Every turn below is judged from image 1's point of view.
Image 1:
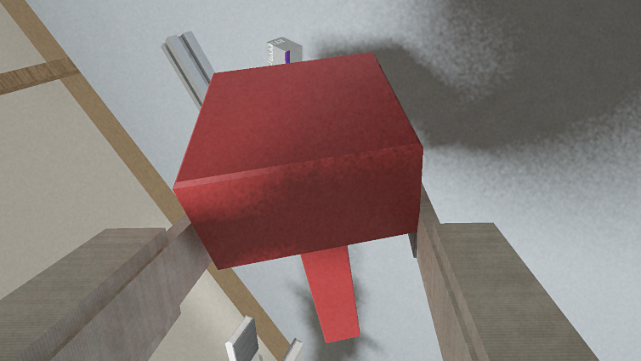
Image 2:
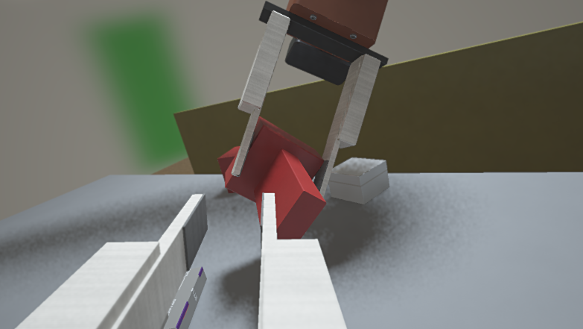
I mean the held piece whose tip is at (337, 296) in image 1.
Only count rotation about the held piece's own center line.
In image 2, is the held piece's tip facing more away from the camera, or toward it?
toward

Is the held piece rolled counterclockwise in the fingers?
yes
